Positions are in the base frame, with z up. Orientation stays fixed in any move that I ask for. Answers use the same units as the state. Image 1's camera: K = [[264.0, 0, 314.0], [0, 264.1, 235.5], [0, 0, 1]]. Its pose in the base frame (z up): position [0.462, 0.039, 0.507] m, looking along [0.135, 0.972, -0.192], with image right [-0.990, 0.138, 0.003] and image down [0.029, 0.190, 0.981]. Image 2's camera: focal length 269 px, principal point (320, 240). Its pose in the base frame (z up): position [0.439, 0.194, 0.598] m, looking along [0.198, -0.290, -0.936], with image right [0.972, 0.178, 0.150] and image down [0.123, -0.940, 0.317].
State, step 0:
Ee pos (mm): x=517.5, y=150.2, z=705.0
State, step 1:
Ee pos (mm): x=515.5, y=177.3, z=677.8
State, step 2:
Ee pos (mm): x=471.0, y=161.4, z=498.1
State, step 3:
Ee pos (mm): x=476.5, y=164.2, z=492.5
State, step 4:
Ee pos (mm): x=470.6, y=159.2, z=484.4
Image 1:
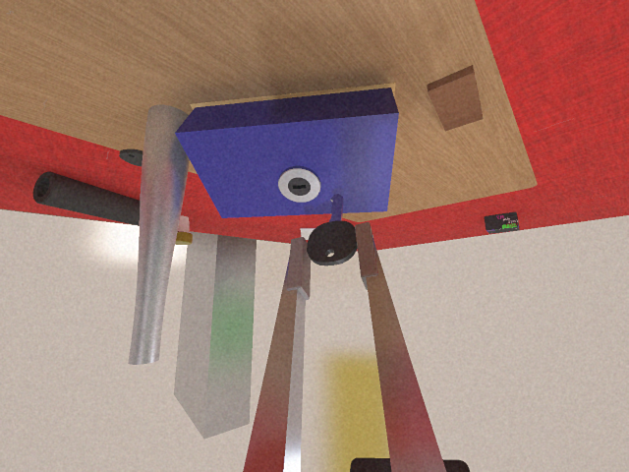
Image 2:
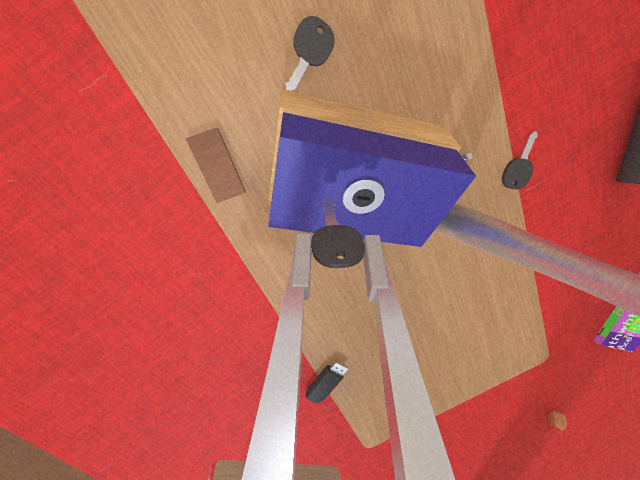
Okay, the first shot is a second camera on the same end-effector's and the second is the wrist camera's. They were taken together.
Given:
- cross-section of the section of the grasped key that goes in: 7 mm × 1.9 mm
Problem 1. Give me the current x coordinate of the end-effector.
470.6
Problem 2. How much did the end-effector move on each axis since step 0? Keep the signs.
x=-46.9, y=9.0, z=-220.6
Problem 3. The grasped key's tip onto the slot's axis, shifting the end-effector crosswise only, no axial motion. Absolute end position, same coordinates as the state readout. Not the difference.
x=491.9, y=158.8, z=484.2
